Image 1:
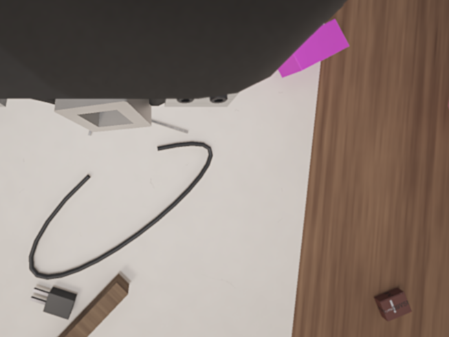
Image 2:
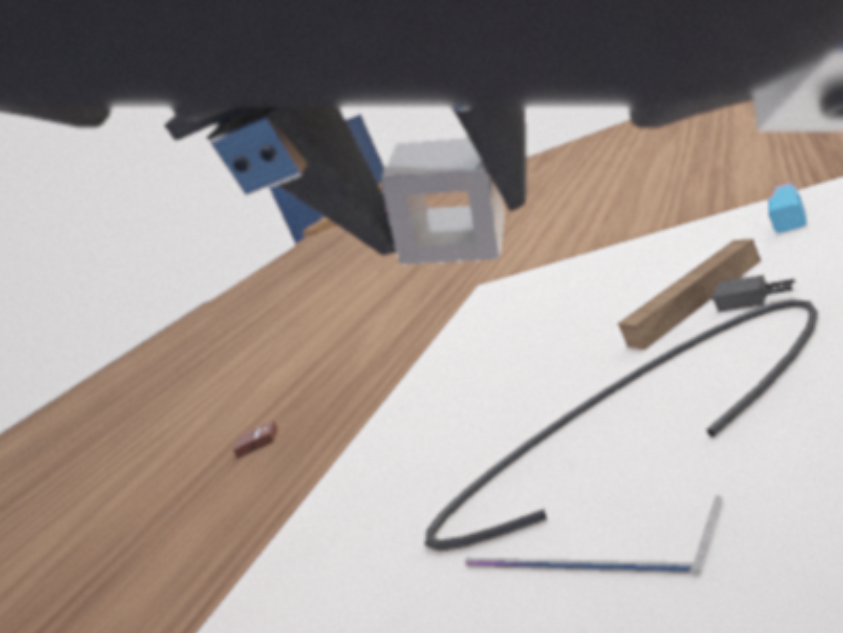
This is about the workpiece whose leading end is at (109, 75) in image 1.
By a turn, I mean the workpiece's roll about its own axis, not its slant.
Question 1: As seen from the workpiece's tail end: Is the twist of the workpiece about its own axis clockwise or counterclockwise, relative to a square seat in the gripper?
Counterclockwise
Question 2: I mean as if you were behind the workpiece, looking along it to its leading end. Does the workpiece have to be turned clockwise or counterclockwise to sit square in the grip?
Clockwise
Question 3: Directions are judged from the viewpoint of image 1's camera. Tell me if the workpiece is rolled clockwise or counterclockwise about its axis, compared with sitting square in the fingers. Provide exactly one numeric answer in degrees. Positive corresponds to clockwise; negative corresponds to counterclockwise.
-17.9
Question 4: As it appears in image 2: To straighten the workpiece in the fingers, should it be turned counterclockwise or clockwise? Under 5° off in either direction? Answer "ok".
Counterclockwise
